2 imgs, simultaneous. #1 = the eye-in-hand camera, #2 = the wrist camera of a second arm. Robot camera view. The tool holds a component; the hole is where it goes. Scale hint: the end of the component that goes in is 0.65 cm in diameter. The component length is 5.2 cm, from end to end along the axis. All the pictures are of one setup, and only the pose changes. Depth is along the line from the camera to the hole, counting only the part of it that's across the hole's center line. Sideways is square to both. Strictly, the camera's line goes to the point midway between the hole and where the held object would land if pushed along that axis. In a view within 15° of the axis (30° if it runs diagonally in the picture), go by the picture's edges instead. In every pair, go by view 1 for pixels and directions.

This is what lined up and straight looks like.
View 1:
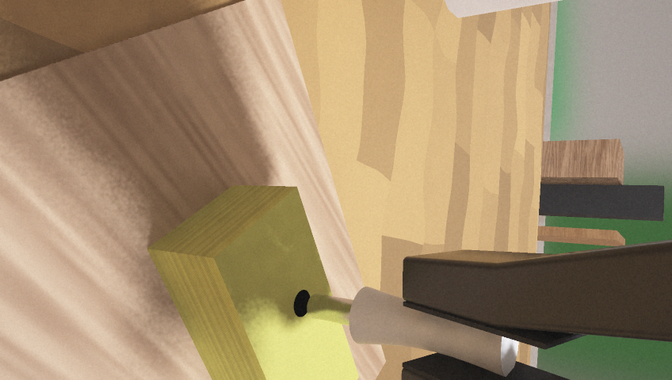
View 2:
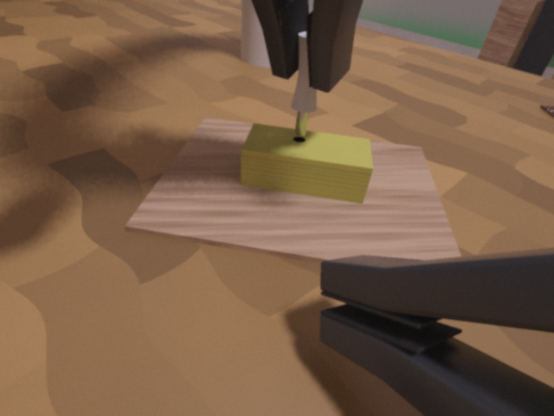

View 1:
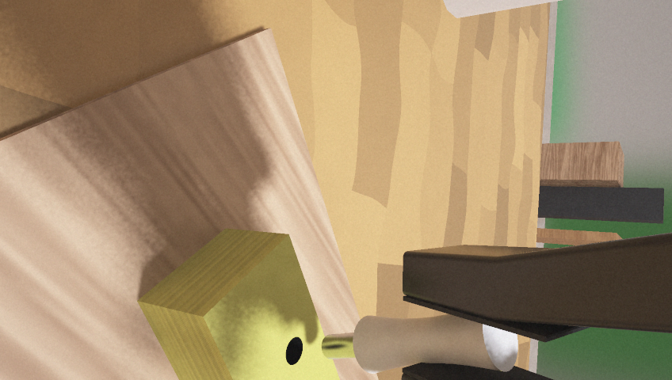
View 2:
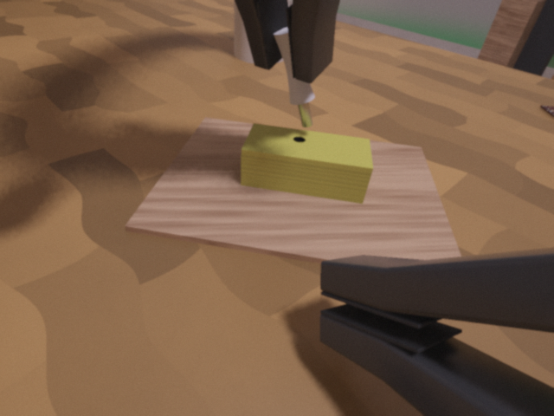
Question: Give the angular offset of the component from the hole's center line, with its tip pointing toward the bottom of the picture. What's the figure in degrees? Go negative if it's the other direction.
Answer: +11

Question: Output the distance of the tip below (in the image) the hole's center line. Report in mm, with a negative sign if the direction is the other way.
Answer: -3.2
